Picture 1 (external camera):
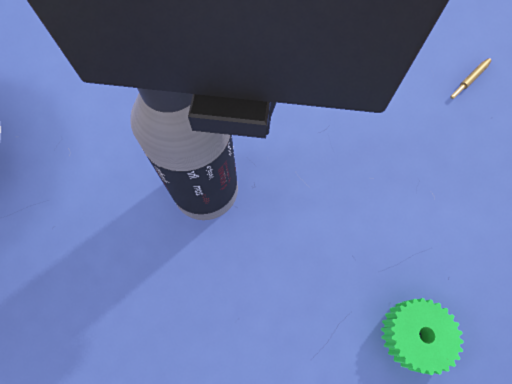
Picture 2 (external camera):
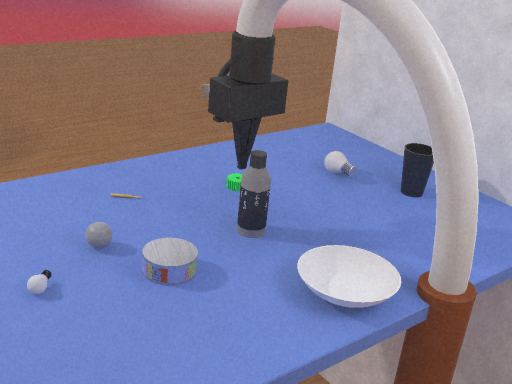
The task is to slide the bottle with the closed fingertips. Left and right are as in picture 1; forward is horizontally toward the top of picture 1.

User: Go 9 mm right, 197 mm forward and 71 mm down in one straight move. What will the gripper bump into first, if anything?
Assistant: Nothing
